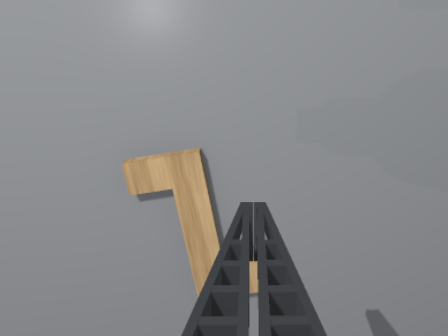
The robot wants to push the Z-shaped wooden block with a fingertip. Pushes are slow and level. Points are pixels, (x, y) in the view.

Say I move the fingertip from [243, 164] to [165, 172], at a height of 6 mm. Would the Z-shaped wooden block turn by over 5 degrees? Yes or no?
Yes
